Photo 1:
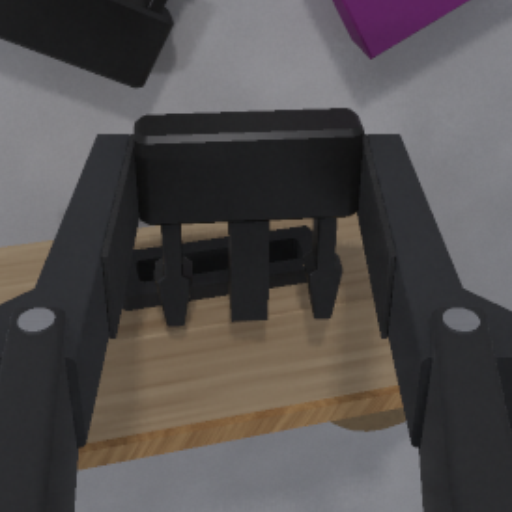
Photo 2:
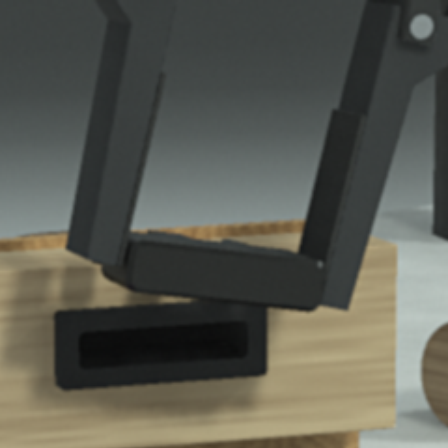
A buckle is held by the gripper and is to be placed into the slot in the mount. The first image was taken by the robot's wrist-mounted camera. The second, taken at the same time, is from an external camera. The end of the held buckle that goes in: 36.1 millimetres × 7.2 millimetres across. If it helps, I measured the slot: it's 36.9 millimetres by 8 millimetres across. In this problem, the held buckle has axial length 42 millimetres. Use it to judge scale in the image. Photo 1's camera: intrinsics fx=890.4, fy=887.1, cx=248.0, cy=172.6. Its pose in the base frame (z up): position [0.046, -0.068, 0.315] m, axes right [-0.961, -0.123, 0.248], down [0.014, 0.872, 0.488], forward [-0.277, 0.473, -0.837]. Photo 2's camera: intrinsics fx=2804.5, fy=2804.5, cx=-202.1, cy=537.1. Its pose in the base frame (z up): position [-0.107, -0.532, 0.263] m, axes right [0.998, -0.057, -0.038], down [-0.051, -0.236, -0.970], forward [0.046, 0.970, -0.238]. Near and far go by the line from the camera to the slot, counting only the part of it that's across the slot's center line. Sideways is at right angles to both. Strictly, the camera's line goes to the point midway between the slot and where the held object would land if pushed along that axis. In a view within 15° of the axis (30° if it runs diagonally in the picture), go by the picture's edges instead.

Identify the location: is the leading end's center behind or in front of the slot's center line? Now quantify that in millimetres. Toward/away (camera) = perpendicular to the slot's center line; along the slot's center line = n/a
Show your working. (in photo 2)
Photo 2: leading end at (160, 248), slot at (164, 344)
Photo 1: leading end at (248, 311), slot at (220, 259)
Let g be the gap along the axis, d the offset away from photo 2's camera, and s the offset downward in photo 2
s ≈ -17.6 mm
In photo 2 it looks -10.0 mm out along the axis: 0.35 g + 0.94 d + 0.04 s = -10.0
In photo 1 it looks -10.5 mm out along the axis: 0.81 g + 0.16 d + 0.56 s = -10.5
Solving: g = 1.3 mm, d = -10.4 mm
Final answer: in front, 10.4 mm

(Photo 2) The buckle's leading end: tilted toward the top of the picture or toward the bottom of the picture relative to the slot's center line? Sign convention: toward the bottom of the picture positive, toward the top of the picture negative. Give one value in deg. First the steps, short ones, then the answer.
Leading end at (160, 248)
30 mm back along its center line: (207, 268)
If it were straight, that would be at (207, 268)
The difference has a component of 0.0 px toward the bottom of the picture
At about 5.15 px/mm, that's 0.0 / 5.15 = 0.0 mm
Its rear end leans asin(0.0 / 30) = 0° that way
Final answer: 0

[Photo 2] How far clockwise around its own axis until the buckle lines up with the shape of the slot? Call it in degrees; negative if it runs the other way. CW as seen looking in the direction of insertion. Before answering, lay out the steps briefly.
Across its leading end, its midline runs from (157, 266) to (163, 231)
Matched to the slot, that would run from (160, 266) to (160, 231)
So it's rolled about 10° clockwise
Final answer: -10

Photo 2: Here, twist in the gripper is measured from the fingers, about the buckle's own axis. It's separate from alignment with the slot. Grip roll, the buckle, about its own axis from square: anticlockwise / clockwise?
anticlockwise
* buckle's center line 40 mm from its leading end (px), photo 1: (248, 133)
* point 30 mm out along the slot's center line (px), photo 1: (218, 138)
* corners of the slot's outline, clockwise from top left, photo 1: (134, 261), (296, 237), (306, 257), (139, 282)
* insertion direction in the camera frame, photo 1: [0.00, 0.86, 0.50]
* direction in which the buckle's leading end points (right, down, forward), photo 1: [0.00, 0.86, 0.50]
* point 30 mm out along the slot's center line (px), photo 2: (210, 369)
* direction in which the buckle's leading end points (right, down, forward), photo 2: [-0.18, -0.23, 0.96]
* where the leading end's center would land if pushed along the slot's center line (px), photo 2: (158, 247)
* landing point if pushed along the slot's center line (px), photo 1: (248, 316)

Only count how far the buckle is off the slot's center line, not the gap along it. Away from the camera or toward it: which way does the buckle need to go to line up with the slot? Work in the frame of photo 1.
away

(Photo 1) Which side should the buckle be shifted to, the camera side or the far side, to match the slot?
The far side, 19.7 mm.

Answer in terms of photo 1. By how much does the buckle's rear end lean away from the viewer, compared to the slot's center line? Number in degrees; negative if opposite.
0
